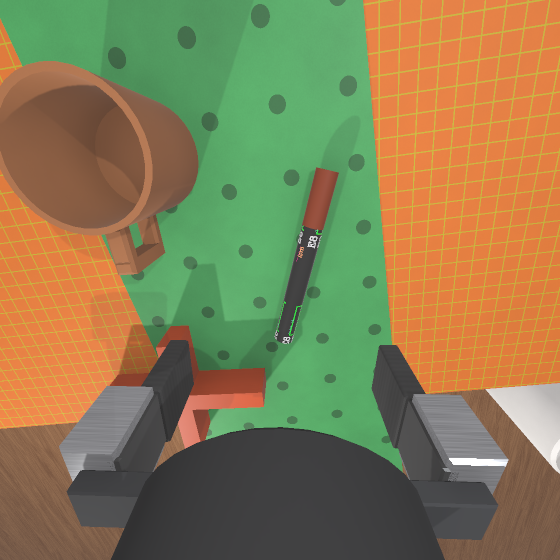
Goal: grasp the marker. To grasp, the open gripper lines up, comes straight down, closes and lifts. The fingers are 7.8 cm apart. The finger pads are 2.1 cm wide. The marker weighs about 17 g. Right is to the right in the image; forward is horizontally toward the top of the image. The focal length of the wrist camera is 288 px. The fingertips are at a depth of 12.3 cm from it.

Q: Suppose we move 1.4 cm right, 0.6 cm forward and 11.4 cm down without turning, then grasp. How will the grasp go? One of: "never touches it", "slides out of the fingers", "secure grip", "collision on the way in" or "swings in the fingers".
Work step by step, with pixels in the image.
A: Open fingertips: [253, 262] and [353, 264]
Their height above the table: 0.7 cm
Way in: clear.
The fingers overlap it by 0.9 cm from their tips.
Width at the pads: 2.0 cm
Once gripped, the pads press on it head-on.
Weight: about 17 g
Center of mass: [303, 263], 0.0 cm horizontally from the middle of where it's gripped
The pads can hold that.
Answer: secure grip

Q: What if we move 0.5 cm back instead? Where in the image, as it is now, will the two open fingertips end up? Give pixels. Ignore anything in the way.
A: [193, 372] and [373, 377]

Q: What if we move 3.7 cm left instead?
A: [105, 362] and [287, 366]

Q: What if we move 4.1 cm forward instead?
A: [178, 273] and [388, 277]

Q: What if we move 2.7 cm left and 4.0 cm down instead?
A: [165, 315] and [305, 318]

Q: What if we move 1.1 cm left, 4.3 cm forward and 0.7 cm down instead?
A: [156, 261] and [355, 265]

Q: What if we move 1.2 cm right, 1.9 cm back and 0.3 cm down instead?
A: [223, 391] and [392, 396]

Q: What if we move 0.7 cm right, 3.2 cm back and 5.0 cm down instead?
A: [232, 351] and [356, 354]

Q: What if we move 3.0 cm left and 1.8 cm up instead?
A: [96, 394] and [306, 399]
